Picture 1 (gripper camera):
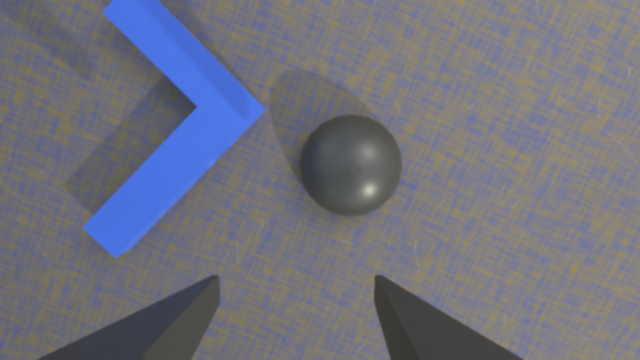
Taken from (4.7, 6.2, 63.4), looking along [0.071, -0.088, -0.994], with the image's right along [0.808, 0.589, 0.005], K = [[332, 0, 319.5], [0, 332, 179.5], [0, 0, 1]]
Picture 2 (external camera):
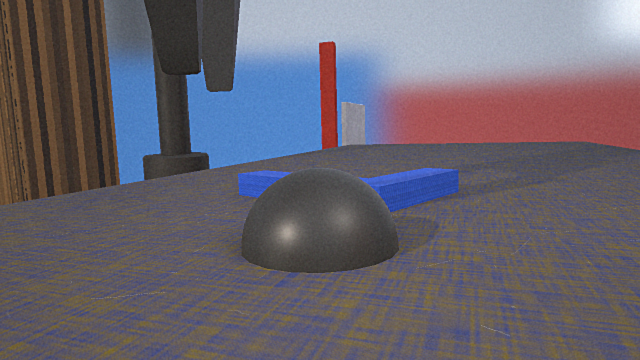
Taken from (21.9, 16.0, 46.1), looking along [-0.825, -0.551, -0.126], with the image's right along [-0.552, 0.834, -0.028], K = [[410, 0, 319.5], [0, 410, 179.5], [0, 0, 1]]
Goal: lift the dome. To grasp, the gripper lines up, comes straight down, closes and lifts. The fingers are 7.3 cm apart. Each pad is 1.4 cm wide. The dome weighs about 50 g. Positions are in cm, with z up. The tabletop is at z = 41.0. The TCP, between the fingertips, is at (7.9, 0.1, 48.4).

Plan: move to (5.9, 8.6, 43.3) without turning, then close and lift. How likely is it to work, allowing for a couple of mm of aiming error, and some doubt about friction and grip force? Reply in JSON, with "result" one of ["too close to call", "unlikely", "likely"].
{"result": "unlikely"}

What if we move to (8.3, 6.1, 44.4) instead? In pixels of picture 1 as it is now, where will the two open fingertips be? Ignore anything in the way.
(304, 181) and (430, 181)

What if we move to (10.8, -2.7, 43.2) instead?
(256, 312) and (370, 311)

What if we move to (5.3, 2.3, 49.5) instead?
(192, 225) and (362, 225)

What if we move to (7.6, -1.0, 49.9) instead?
(189, 319) and (359, 318)
